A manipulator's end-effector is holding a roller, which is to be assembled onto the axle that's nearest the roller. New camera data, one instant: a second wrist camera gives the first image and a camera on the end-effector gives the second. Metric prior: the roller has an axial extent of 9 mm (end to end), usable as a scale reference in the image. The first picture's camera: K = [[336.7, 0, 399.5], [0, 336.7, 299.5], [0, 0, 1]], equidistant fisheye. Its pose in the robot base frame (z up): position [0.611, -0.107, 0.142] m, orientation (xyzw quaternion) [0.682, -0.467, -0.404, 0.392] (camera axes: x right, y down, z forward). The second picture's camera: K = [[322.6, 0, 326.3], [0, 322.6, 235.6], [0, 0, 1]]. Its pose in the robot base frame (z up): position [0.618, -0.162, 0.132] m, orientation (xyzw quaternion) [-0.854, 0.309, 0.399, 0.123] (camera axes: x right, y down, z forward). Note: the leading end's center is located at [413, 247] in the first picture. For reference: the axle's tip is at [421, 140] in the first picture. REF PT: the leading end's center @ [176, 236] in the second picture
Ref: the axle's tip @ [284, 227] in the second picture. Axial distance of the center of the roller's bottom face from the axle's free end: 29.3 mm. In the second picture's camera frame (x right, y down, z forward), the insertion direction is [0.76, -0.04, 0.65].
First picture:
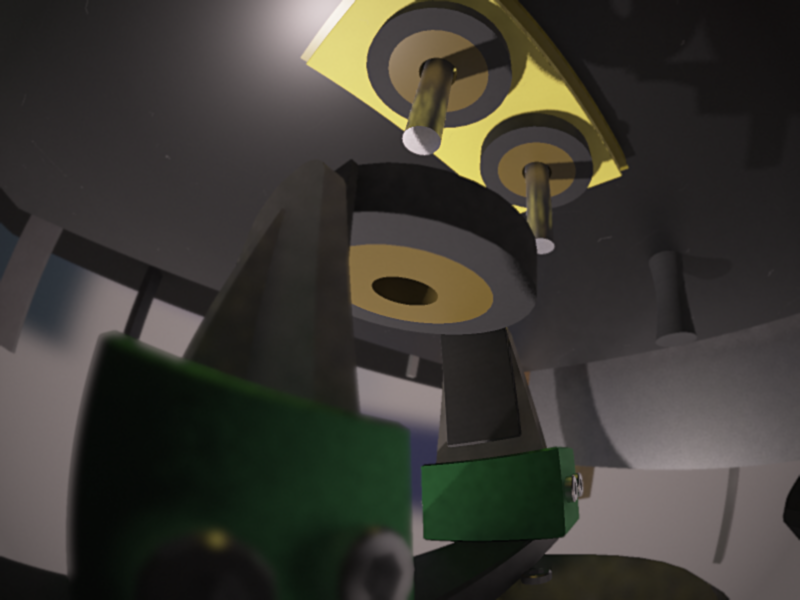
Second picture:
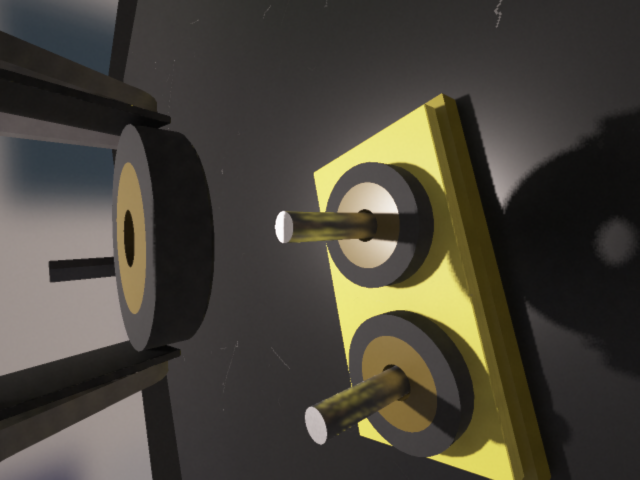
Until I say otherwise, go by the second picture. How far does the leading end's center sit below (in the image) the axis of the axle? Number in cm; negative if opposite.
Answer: 0.16
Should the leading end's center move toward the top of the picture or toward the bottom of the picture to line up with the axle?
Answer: up
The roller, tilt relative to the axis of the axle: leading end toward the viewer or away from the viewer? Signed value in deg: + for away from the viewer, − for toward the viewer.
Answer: 0.0
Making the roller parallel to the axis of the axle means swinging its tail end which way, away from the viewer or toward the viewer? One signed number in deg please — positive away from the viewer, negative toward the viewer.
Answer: 0.0
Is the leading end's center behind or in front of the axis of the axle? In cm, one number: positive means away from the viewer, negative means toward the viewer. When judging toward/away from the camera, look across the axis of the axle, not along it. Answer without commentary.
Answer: -0.25
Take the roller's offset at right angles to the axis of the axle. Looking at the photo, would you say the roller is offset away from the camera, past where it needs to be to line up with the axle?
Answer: No
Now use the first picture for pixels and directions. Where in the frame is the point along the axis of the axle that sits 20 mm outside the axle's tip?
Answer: [406, 205]
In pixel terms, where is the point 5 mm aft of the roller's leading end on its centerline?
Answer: [408, 271]
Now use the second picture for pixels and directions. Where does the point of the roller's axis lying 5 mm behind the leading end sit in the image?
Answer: [151, 237]
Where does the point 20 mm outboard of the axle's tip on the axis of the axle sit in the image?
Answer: [214, 228]
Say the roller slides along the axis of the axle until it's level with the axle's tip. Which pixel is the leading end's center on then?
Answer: [289, 232]
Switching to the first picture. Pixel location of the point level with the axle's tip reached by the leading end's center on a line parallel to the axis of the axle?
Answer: [434, 141]
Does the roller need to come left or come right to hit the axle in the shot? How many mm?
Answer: Left, 2.9 mm
